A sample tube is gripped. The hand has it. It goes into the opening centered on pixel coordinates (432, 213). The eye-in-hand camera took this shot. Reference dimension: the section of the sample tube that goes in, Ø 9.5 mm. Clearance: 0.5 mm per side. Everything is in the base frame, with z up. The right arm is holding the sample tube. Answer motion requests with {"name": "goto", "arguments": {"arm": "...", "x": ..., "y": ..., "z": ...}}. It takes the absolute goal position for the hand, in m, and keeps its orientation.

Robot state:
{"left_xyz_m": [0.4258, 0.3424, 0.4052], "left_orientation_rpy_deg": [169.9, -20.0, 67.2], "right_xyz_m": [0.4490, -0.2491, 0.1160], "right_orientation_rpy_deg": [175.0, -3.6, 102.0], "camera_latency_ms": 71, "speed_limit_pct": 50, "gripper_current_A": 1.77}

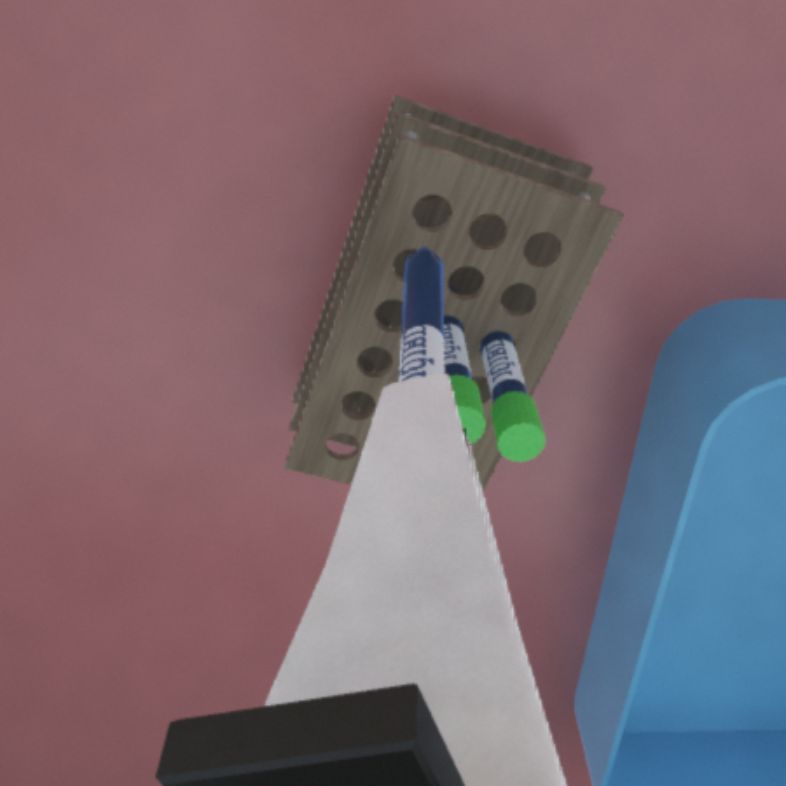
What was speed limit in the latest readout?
50%
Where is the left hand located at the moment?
[0.4258, 0.3424, 0.4052]
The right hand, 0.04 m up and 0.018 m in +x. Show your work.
Now at [0.4490, -0.2491, 0.1160]
Move by [0.0180, 0.0000, 0.0400]
x: 0.4490 + 0.0180 = 0.4670
y: -0.2491 + 0.0000 = -0.2491
z: 0.1160 + 0.0400 = 0.1560
Answer: {"name": "goto", "arguments": {"arm": "right", "x": 0.4670, "y": -0.2491, "z": 0.1560}}
